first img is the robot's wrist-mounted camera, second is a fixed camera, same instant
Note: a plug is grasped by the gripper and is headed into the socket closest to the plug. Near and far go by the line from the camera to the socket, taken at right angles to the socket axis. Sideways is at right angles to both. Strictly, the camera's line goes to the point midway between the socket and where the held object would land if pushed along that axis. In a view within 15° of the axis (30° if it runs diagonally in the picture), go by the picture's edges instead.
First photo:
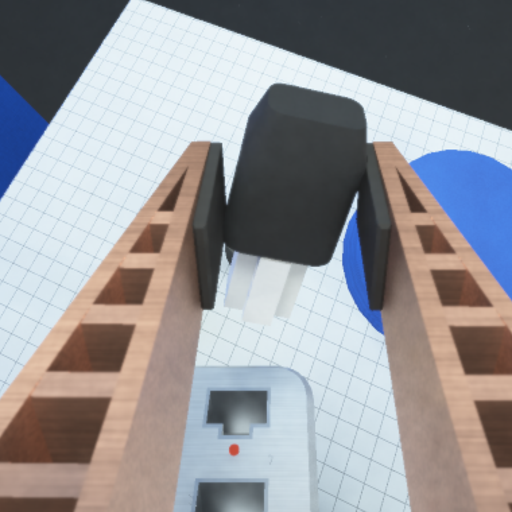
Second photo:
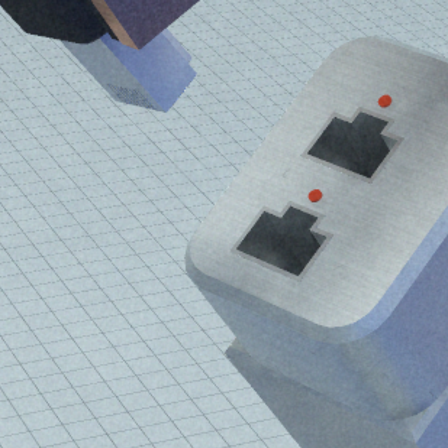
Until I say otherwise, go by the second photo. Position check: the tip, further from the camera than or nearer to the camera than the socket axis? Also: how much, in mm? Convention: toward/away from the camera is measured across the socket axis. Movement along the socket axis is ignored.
Further, 5 mm

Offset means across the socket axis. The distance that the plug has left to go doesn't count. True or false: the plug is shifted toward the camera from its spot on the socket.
False

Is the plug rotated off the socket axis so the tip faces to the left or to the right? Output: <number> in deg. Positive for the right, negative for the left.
6

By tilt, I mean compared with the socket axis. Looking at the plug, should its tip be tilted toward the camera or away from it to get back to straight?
away

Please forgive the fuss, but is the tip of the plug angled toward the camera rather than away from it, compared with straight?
Yes

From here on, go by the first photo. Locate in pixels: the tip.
(257, 298)

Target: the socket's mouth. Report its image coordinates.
(237, 406)

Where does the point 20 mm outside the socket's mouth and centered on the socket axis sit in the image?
(232, 340)

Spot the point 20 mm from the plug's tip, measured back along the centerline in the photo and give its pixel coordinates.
(283, 213)

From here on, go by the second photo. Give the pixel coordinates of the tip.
(156, 88)

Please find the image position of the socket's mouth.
(281, 243)

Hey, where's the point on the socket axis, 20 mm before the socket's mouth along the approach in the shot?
(221, 158)

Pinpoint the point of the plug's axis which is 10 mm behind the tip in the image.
(109, 35)

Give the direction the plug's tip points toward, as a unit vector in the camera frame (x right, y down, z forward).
[0.50, 0.56, 0.66]

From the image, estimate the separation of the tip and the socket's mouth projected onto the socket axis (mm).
32 mm

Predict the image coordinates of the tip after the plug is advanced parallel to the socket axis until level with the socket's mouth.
(257, 229)

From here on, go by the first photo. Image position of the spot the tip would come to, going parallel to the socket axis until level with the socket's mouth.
(261, 409)

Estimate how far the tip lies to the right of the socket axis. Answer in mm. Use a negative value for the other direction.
5

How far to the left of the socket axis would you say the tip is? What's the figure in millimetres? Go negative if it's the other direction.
-5

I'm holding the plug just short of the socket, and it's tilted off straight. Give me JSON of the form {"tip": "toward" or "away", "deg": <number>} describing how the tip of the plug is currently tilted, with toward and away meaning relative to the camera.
{"tip": "away", "deg": 2}

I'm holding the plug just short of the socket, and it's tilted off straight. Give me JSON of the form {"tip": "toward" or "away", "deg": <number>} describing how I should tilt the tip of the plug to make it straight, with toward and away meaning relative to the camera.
{"tip": "toward", "deg": 2}
